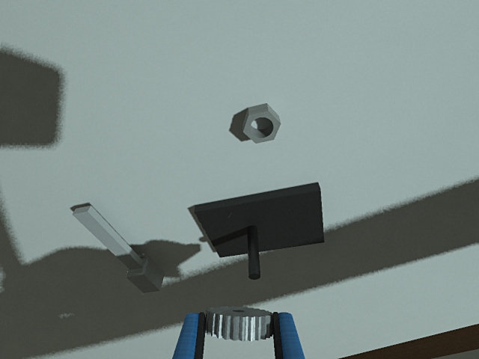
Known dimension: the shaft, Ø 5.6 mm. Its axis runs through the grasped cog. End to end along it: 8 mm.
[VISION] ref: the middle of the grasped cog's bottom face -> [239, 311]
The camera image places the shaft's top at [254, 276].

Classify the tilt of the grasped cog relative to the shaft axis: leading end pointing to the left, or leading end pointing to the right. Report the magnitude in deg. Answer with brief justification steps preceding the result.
Leading end at [239, 311]
10 mm back along its center line: [238, 338]
If it were straight, that would be at [239, 338]
The difference has a component of 1.7 px to the left
At about 2.52 px/mm, that's 1.7 / 2.52 = 0.7 mm
Its back end leans asin(0.7 / 10) = 4° that way, so its leading end points to the right
Answer: right, 4°
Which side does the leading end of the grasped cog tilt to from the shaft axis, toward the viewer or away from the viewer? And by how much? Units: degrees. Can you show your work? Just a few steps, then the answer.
If it were straight, the grasped cog would be seen about 68° from end-on
It's seen about 98° from end-on
Its back end leans 98 - 68 = 30° away from the viewer, so its leading end points toward the viewer
Answer: toward, 30°
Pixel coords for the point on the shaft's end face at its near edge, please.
[254, 273]
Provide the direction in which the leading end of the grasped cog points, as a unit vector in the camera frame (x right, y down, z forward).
[0.05, -0.94, 0.34]
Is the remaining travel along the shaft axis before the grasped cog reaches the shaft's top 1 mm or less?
no
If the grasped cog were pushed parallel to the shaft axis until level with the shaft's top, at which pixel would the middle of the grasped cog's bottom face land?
[239, 276]
